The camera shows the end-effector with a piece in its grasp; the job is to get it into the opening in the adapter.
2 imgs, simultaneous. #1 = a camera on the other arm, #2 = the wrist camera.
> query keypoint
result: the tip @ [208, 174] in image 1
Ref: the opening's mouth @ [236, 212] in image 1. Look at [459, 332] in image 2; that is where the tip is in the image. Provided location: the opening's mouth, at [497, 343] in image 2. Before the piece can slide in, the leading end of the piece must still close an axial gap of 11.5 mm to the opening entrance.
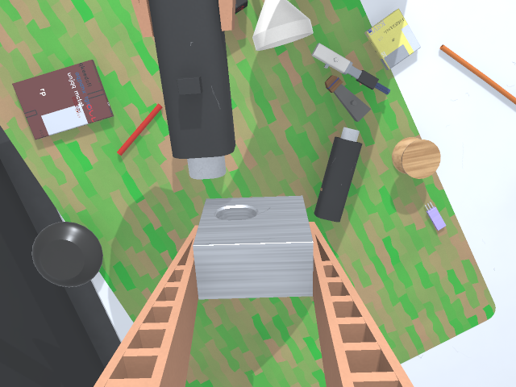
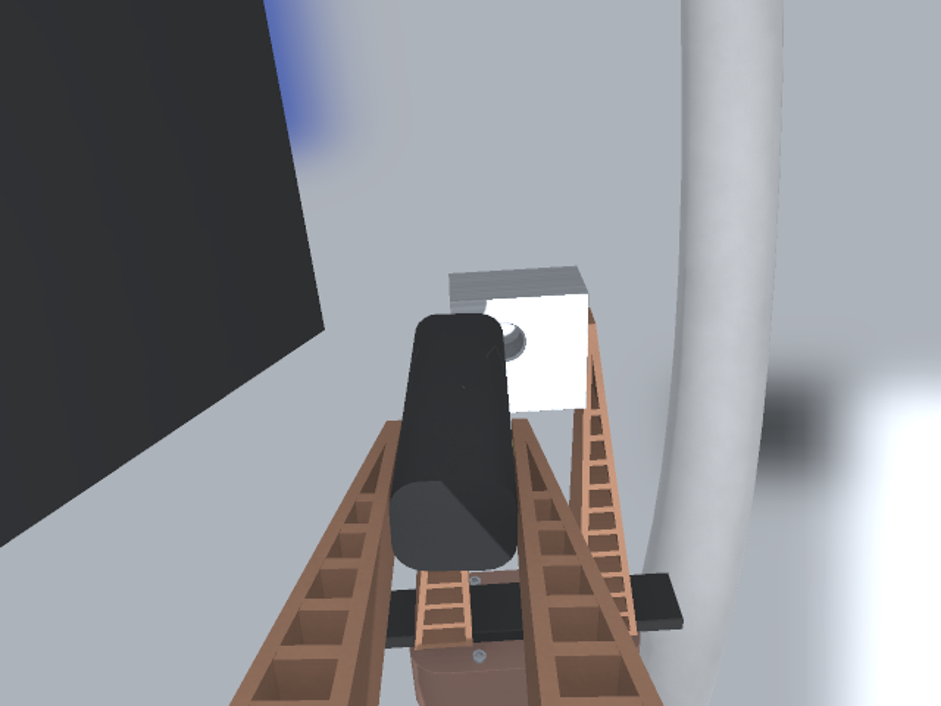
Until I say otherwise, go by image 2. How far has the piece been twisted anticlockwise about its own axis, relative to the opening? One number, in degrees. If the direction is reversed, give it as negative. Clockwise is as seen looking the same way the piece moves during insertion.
-1.7

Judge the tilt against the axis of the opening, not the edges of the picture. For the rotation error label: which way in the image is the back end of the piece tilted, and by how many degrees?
Left, 2.2°

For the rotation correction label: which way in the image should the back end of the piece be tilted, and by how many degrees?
Right, 2.2°

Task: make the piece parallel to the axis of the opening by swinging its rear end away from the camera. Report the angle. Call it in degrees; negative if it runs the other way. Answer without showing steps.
1.4

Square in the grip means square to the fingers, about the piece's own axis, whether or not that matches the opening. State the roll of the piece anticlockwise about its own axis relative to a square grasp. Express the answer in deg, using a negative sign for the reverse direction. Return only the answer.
0.0

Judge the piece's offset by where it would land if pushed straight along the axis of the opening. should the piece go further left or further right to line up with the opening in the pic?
further right

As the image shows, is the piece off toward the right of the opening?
No

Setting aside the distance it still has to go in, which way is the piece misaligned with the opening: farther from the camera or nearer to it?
Nearer

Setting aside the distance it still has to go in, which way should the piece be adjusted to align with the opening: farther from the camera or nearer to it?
Farther

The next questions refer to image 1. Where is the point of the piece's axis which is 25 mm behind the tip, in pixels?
[199, 108]

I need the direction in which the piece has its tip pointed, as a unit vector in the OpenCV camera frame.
[0.08, 0.93, 0.37]

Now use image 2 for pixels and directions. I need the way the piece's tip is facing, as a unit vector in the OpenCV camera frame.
[0.00, -0.45, 0.89]

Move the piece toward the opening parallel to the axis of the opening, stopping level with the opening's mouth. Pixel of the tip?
[458, 314]

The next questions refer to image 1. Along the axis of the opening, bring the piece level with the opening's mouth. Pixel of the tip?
[210, 202]
